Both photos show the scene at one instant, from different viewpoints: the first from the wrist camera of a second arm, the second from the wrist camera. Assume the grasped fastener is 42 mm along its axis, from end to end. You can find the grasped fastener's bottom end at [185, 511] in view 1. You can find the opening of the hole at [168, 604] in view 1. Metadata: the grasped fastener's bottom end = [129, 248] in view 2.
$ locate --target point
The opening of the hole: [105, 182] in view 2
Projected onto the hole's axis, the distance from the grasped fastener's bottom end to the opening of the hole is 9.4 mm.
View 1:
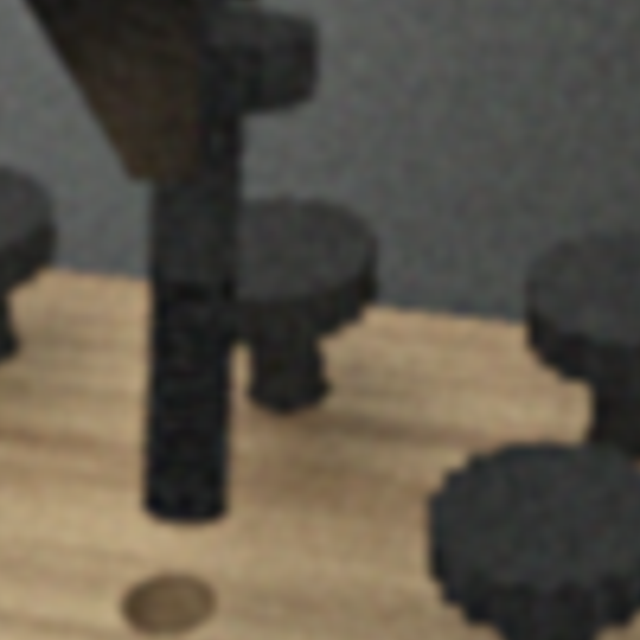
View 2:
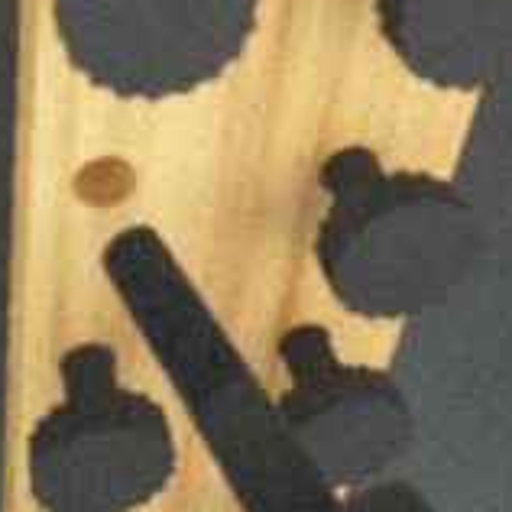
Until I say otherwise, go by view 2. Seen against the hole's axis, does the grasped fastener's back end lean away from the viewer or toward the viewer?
away
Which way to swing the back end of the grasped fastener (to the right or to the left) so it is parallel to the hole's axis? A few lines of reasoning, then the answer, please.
Tip at [129, 248]
30 mm back along its center line: [278, 485]
If it were straight, that would be at [190, 507]
The difference has a component of 92.3 px to the right
At about 11.36 px/mm, that's 92.3 / 11.36 = 8.1 mm
Its back end leans asin(8.1 / 30) = 16° that way, so its tip points to the left
Final answer: left
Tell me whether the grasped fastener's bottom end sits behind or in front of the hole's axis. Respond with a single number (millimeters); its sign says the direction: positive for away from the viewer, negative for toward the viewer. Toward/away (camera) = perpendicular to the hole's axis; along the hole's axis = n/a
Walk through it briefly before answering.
View 2: tip at [129, 248], hole at [105, 182]
View 1: tip at [185, 511], hole at [168, 604]
Let g be the gap along the axis, d the offset away from view 2's camera, and s the offset to the right in view 2
s ≈ 1.1 mm
In view 2 it looks 8.0 mm out along the axis: 0.67 g + 0.74 d - 0.01 s = 8.0
In view 1 it looks 2.4 mm across the axis (right is positive): 0.98 d + 0.19 s = 2.4
Solving: g = 9.5 mm, d = 2.2 mm
Final answer: 2.2
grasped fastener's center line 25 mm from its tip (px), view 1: [194, 230]
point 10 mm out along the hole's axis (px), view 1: [156, 514]
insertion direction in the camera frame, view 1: [0.11, 0.85, 0.52]
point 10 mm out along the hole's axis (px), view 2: [117, 240]
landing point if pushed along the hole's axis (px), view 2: [116, 193]
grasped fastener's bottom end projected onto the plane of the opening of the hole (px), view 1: [195, 596]
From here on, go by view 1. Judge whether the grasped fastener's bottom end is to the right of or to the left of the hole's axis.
right
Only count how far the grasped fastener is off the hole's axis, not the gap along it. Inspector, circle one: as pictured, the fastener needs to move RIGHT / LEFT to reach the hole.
Left
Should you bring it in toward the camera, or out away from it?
In toward the camera
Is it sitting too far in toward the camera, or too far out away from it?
Too far out away from it
